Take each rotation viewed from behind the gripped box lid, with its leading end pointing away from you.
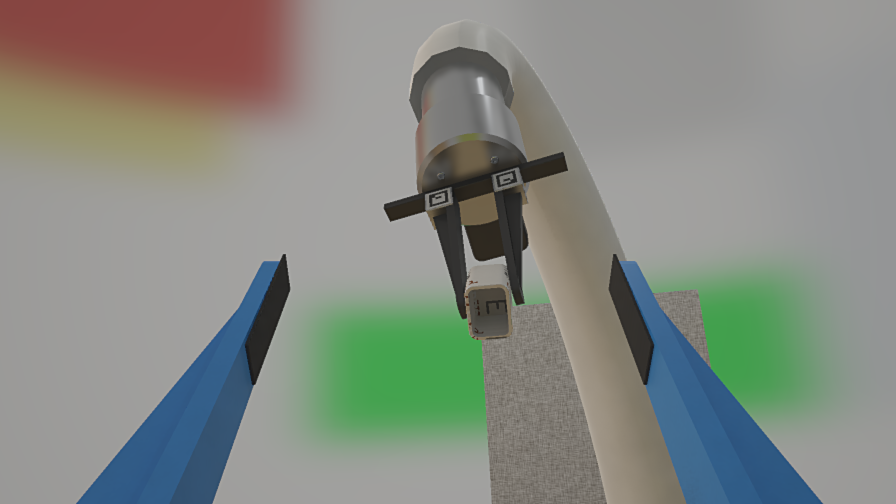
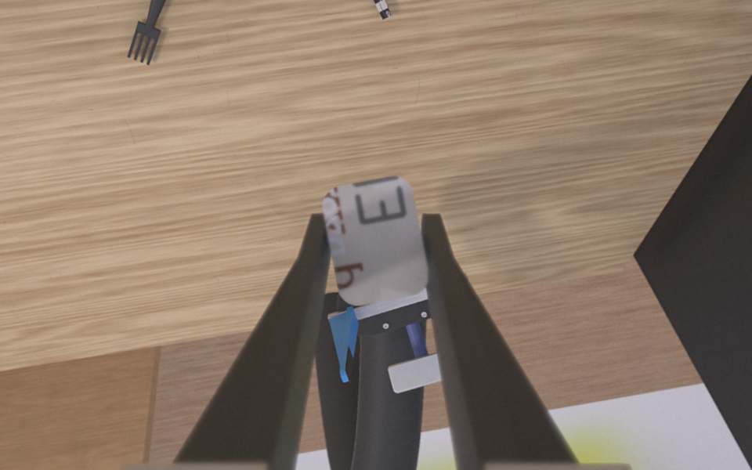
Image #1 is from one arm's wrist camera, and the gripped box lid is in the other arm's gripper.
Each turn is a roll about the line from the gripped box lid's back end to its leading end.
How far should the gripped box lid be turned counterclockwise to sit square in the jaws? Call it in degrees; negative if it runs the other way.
-11

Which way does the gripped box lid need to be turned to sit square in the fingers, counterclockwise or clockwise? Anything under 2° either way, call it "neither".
Clockwise

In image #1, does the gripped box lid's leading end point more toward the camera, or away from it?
Toward
